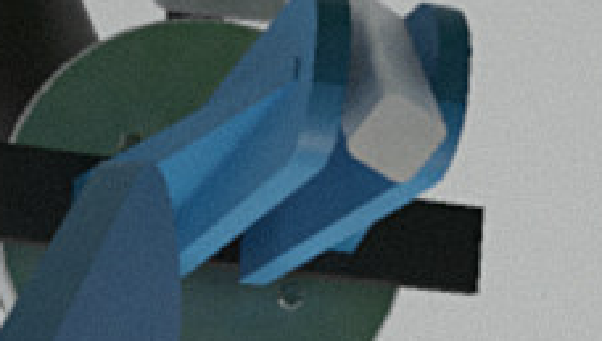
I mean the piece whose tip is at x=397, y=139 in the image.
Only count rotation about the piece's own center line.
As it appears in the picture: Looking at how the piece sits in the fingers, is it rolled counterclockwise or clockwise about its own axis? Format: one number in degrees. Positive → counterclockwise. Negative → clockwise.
-24
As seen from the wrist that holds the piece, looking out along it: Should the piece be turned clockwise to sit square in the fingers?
Yes
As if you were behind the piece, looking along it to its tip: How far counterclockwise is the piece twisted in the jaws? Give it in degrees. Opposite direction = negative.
24
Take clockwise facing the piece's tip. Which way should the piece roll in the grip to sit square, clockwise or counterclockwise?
Counterclockwise
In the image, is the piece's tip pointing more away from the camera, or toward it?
Toward
